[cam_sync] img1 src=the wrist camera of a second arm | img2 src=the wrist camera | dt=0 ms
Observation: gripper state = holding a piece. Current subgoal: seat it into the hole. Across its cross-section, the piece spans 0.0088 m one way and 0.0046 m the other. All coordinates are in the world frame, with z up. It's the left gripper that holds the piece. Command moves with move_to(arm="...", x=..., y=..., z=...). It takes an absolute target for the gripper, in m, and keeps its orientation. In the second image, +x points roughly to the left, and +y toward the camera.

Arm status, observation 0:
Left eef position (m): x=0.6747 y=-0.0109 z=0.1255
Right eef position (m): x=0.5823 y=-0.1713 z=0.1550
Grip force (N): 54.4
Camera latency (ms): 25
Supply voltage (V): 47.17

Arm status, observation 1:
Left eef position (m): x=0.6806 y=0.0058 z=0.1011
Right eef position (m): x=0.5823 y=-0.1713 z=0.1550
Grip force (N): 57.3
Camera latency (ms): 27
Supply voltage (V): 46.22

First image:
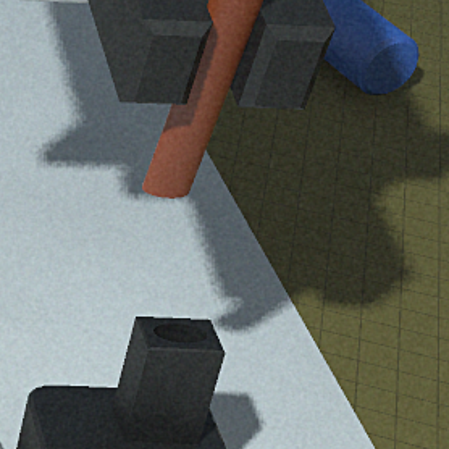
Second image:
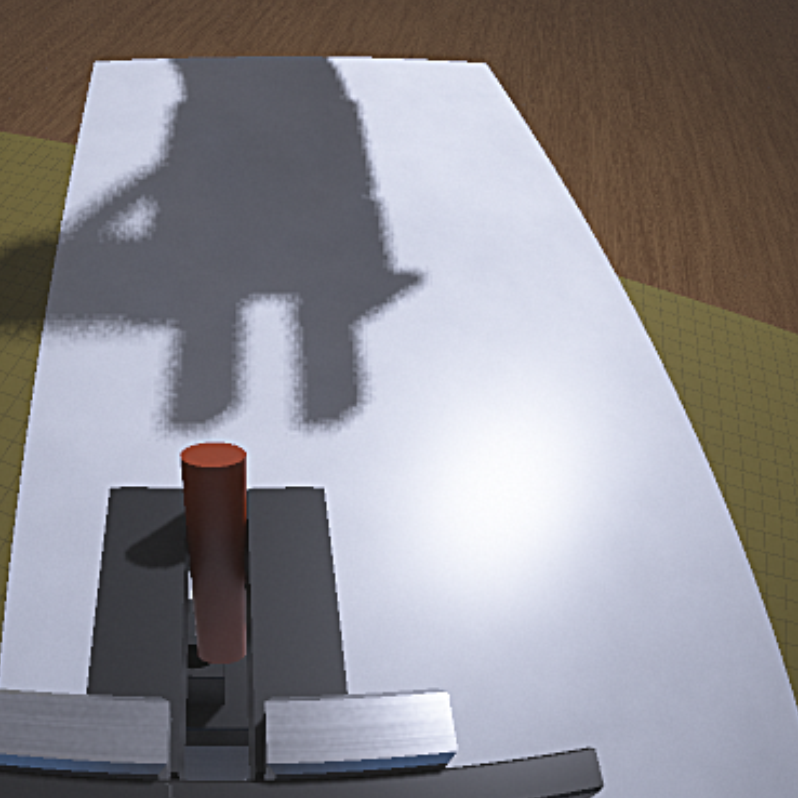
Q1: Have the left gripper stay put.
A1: move_to(arm="left", x=0.6806, y=0.0058, z=0.1011)
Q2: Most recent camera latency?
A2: 27 ms
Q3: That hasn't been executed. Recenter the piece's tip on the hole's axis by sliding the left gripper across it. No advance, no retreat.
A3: move_to(arm="left", x=0.6872, y=-0.0025, z=0.1011)
